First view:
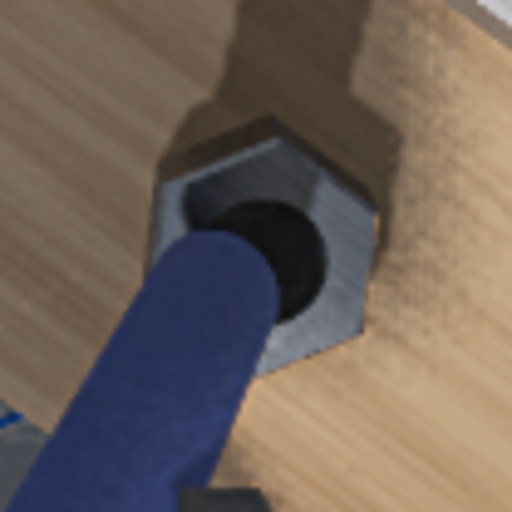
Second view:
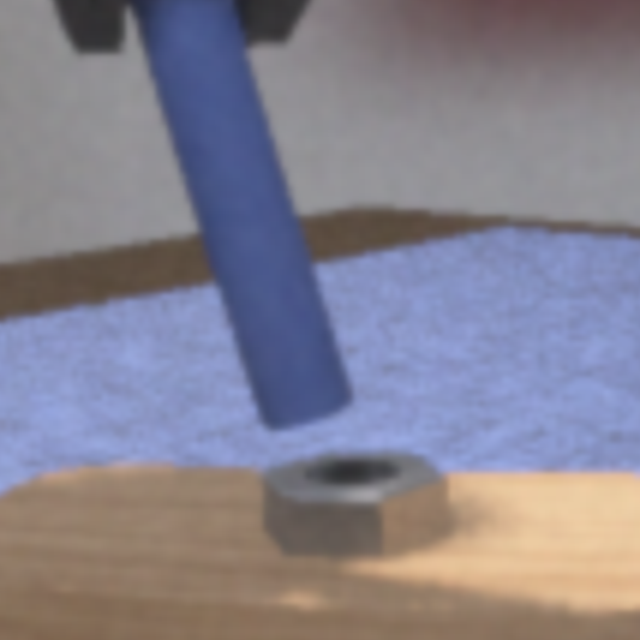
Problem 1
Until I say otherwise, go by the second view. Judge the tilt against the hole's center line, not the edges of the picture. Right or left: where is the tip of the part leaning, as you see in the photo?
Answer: right

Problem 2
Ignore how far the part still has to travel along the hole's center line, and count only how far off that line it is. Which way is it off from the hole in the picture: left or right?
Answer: Left

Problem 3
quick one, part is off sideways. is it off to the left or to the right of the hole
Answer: to the left

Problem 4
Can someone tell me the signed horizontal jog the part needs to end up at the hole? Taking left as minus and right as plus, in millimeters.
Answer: +3.7 mm

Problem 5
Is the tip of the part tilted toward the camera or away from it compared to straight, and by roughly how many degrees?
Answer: Away from the camera, 5°

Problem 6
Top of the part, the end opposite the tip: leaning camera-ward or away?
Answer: Camera-ward

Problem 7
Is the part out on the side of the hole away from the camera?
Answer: No
